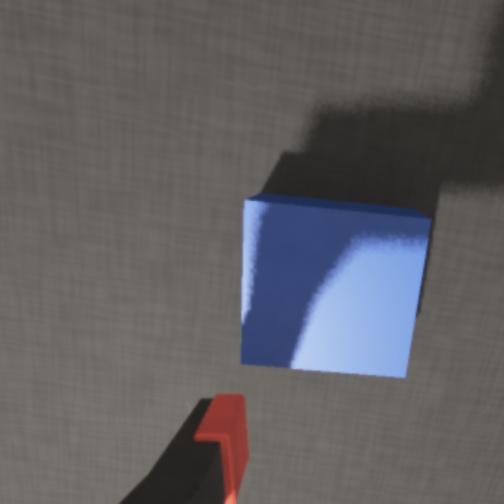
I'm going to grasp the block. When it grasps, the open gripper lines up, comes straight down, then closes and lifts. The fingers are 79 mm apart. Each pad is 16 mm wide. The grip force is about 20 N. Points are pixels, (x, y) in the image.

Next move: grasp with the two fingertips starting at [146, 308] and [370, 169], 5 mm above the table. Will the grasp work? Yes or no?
No
